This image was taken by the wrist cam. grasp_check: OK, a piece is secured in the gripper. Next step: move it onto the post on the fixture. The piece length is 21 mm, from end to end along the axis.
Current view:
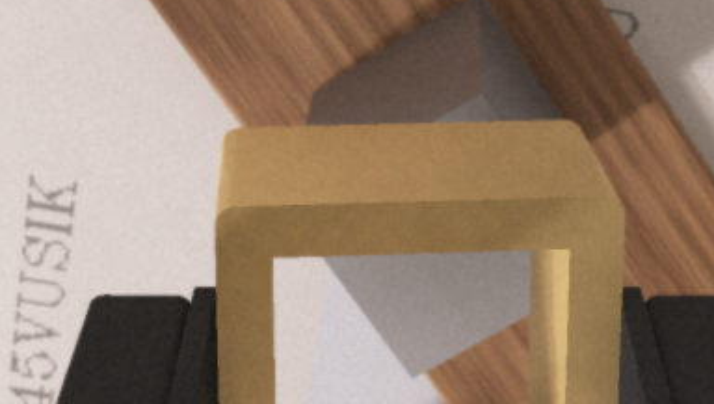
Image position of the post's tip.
[445, 240]
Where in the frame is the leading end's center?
[402, 290]
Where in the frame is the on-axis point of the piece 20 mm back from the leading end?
[420, 387]
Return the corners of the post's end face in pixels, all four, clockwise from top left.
[286, 208], [481, 93], [604, 273], [412, 379]
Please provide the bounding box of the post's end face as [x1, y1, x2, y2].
[286, 93, 604, 379]
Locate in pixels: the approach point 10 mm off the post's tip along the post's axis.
[444, 286]
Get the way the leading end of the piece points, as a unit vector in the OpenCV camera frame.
[-0.09, -0.23, 0.97]
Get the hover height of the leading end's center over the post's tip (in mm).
16.1 mm
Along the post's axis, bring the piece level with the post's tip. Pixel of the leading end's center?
[408, 216]
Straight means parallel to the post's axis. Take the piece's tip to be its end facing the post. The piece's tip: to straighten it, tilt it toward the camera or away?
Toward, by 5°.
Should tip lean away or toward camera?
toward
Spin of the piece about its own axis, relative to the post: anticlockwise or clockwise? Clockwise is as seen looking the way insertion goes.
Clockwise
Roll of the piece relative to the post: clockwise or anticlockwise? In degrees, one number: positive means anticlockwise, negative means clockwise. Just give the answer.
-34
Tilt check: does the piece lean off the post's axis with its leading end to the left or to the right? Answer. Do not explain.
Left
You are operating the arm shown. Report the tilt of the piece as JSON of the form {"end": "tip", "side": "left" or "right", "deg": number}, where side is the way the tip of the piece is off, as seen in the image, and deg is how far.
{"end": "tip", "side": "left", "deg": 6}
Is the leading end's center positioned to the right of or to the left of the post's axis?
Left
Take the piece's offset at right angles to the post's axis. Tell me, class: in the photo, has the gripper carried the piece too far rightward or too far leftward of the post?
It has carried it too far leftward.
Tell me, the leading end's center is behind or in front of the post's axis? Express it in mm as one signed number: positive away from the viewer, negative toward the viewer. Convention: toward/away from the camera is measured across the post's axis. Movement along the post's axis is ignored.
-2.7
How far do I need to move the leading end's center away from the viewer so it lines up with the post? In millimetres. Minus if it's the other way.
2.7
